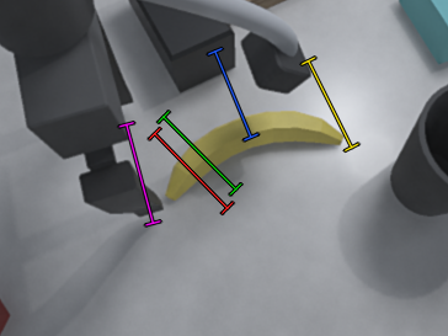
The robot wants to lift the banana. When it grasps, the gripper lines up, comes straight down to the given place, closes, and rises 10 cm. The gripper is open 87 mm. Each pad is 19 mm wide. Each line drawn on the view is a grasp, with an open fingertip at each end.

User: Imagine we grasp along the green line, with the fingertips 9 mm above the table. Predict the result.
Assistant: It's held firmly, and lifts cleanly.
